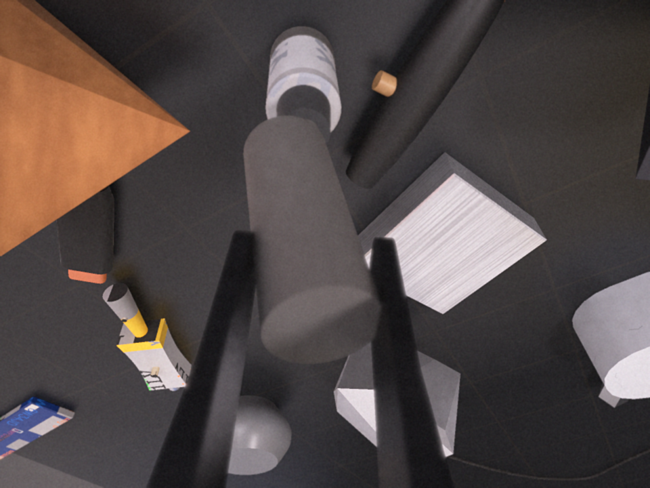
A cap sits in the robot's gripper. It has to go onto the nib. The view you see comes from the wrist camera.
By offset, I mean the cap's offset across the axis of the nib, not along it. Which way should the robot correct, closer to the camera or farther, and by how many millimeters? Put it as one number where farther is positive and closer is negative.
+0.8 mm

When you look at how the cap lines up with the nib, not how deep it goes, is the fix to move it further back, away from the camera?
Yes

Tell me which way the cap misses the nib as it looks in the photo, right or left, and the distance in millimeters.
Left, 4.1 millimeters

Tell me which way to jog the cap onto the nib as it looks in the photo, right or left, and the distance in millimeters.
Right, 4.1 millimeters

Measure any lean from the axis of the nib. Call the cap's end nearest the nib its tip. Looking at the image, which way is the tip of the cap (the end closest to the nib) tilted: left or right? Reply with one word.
left

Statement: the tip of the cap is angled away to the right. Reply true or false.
false

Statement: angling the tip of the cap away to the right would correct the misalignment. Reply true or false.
true
